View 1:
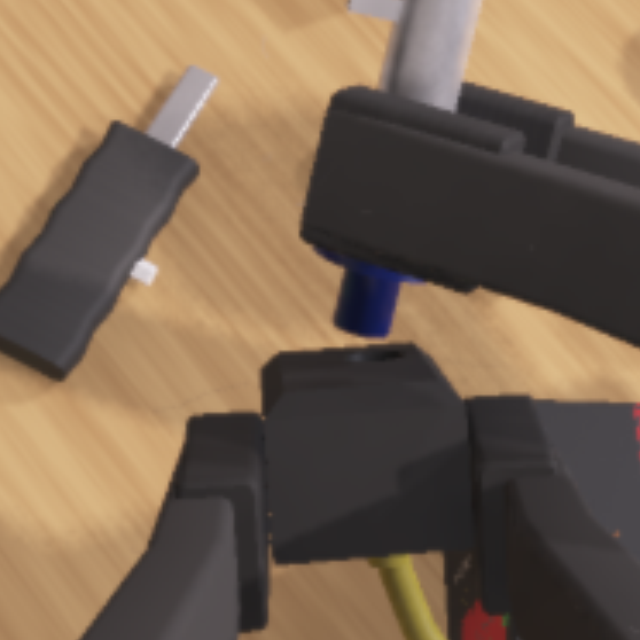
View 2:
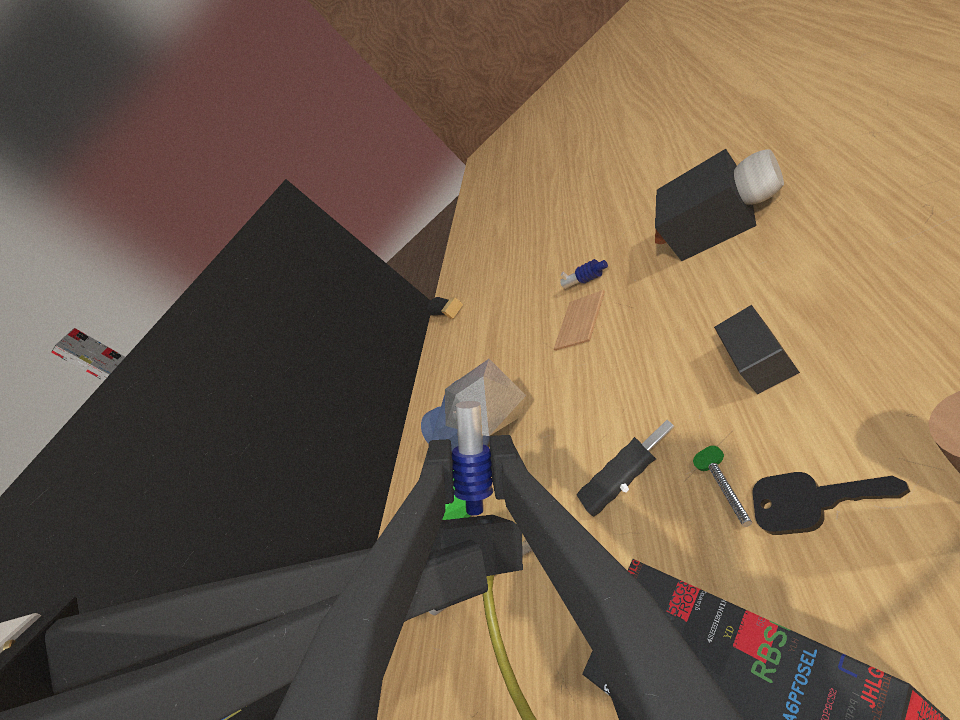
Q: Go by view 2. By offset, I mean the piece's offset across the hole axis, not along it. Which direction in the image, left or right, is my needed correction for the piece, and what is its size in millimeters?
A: Right, 3.5 mm
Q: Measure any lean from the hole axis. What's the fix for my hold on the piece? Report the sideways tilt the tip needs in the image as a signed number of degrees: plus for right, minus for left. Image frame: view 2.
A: -2.2°
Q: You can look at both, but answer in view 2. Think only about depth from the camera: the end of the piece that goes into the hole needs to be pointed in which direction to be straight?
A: Toward the camera
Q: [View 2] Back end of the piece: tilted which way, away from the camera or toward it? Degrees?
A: Toward the camera, 19.1°
